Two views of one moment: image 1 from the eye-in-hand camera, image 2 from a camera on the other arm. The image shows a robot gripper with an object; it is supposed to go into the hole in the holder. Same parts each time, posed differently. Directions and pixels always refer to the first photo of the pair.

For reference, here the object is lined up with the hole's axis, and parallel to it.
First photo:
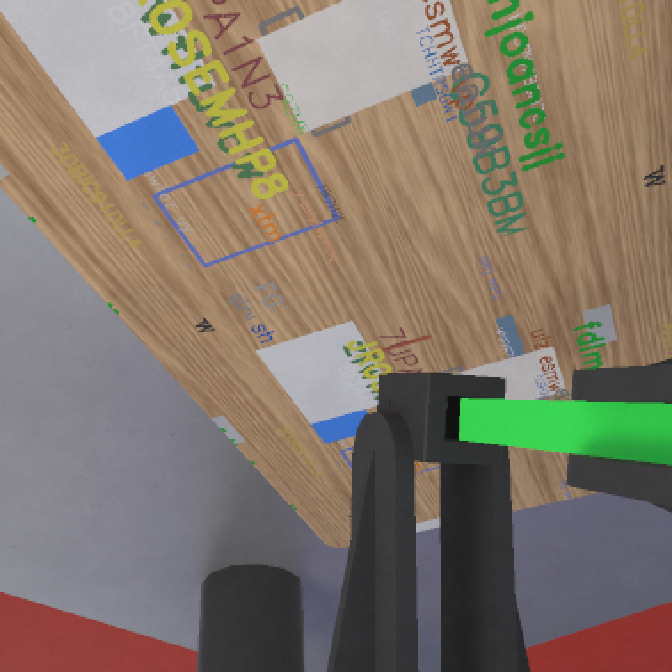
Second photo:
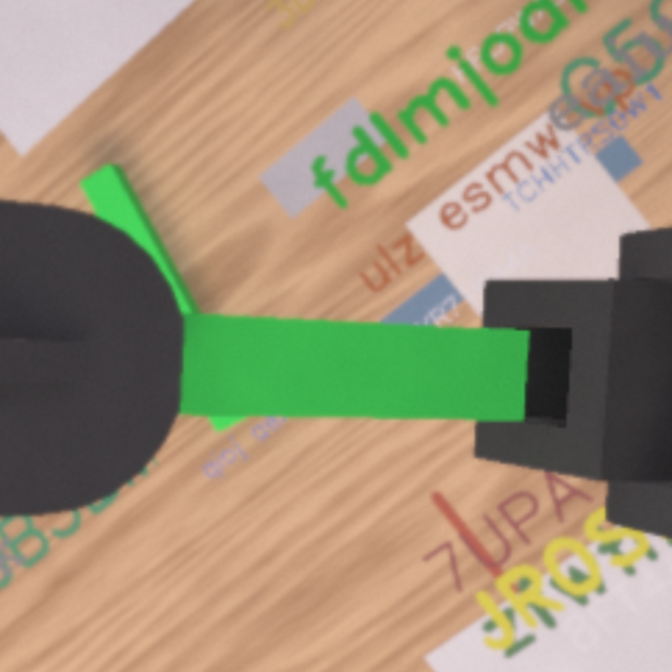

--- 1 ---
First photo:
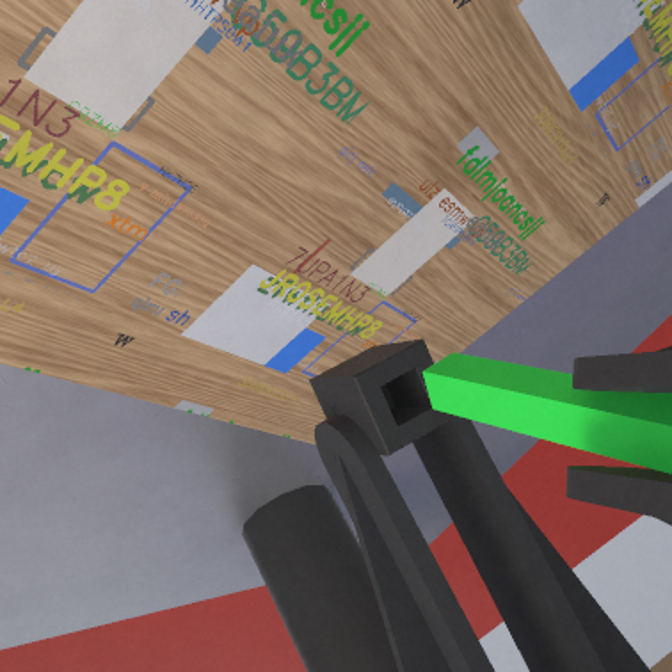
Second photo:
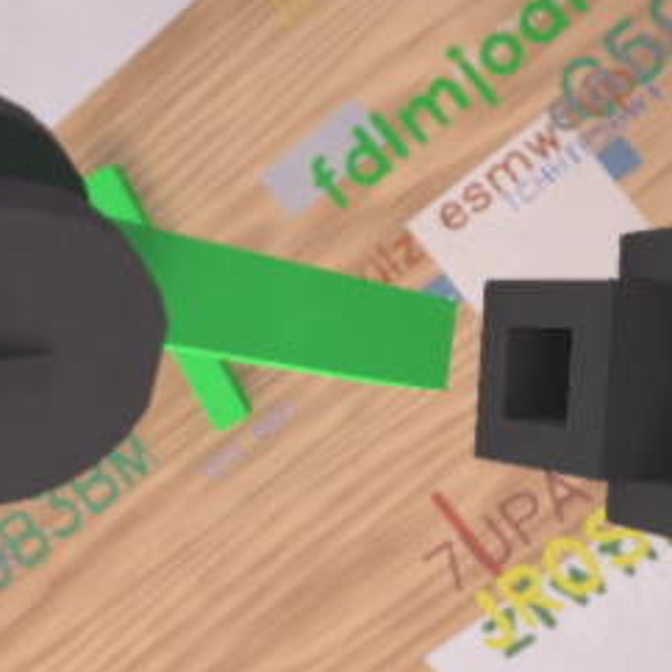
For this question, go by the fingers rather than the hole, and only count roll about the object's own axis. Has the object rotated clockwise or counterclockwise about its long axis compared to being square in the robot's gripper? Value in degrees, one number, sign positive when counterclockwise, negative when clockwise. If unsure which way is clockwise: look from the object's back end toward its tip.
30.7
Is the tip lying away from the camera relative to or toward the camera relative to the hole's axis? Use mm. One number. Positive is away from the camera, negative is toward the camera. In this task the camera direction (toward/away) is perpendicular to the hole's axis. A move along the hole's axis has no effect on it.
1.1
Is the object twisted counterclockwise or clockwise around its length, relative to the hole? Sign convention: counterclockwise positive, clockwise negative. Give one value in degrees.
0.6
